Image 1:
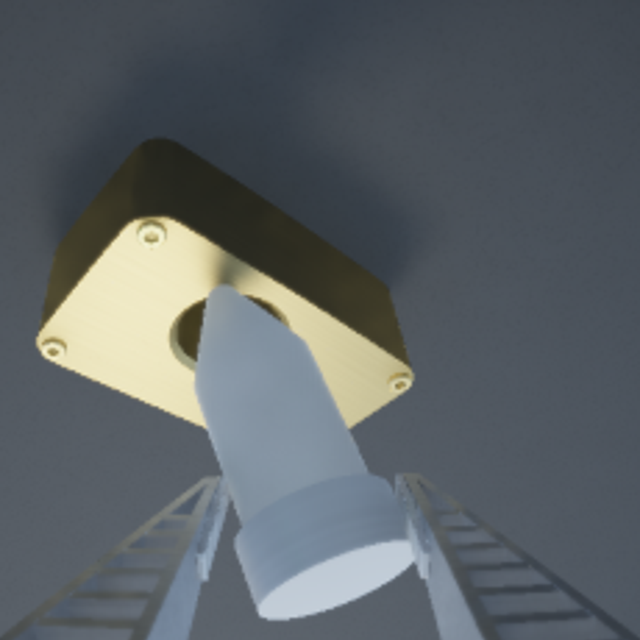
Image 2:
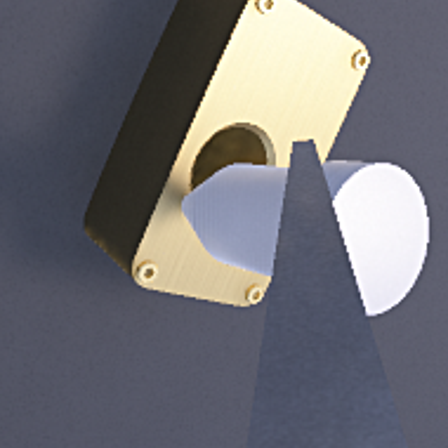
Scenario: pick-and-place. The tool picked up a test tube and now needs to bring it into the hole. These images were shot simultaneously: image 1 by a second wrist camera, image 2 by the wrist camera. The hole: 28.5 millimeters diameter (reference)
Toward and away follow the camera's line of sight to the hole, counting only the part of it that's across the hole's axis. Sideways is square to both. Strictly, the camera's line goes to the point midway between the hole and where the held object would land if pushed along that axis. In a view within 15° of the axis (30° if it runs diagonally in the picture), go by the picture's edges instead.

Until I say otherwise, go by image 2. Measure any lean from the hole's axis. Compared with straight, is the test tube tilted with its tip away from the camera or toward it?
It's tilted with its tip away from the camera.
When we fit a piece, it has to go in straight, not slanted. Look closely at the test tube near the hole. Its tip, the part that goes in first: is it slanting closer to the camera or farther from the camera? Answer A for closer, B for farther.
B
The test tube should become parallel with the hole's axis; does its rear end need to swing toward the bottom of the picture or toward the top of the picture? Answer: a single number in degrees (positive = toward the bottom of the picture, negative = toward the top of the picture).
13
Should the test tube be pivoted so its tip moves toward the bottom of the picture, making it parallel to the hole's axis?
no
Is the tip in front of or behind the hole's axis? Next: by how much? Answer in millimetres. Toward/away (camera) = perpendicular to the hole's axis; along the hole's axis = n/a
in front, 9.6 mm
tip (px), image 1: [220, 295]
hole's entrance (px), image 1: [230, 338]
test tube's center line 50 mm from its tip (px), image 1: [292, 467]
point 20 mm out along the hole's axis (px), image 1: [234, 397]
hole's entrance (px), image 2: [234, 173]
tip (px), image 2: [191, 205]
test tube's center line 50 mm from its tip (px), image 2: [299, 225]
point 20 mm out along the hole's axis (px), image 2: [273, 195]
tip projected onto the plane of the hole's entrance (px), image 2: [187, 202]
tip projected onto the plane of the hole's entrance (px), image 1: [220, 288]
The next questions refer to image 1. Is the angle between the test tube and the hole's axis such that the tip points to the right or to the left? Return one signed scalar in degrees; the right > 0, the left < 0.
-15
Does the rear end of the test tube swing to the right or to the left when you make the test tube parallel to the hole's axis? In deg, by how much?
left, 15°
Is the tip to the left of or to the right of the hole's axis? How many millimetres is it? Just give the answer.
left, 1.7 mm
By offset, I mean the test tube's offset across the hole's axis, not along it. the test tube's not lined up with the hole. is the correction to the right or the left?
to the right
